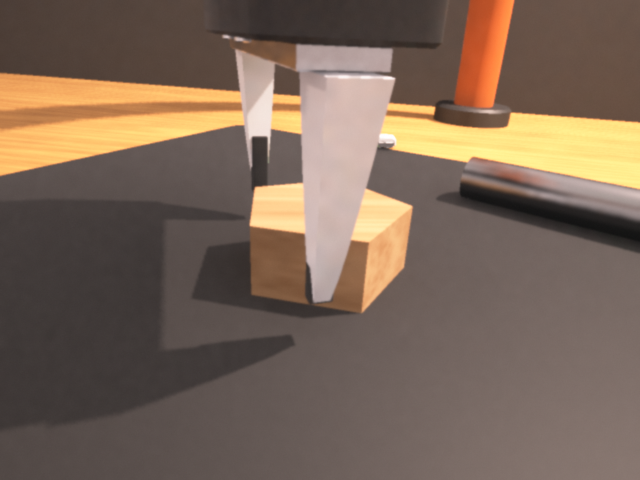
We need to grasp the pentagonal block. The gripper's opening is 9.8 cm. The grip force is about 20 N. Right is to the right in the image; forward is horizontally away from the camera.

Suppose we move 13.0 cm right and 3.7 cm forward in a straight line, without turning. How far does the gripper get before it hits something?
About 12.3 cm
